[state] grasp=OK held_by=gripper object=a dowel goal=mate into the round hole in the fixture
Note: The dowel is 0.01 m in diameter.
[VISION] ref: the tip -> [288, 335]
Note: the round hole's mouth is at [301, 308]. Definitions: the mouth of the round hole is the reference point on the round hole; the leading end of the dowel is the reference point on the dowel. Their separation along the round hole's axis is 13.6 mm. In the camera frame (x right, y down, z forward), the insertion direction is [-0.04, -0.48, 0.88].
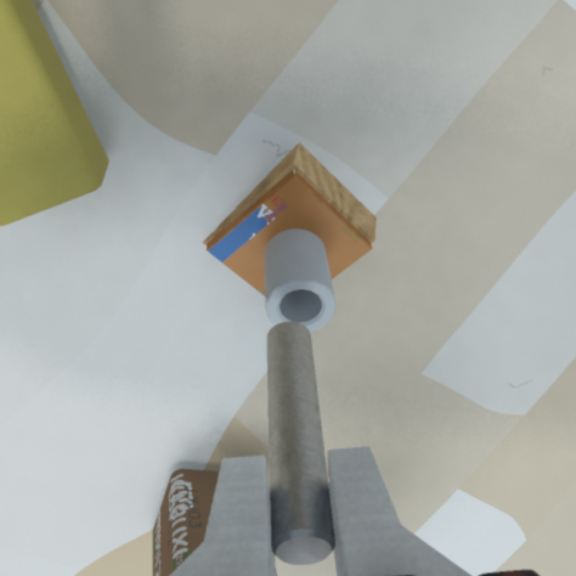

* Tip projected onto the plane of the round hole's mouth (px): [285, 296]
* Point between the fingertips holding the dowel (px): [299, 492]
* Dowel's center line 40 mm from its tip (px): [301, 518]
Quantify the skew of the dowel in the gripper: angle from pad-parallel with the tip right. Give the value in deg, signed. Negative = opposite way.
0.6
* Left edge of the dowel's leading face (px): [269, 337]
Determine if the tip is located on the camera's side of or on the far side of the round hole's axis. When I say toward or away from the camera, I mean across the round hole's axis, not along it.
Camera's side
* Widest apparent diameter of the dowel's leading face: 38 px
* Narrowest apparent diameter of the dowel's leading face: 27 px
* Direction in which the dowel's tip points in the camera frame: [-0.04, -0.51, 0.86]
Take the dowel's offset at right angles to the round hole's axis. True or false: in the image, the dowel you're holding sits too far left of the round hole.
True
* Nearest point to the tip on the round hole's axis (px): [305, 347]
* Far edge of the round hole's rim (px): [302, 324]
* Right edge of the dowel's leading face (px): [307, 333]
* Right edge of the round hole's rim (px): [322, 306]
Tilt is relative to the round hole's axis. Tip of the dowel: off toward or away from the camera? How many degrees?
Toward, 2.2°
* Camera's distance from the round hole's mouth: 13.8 cm
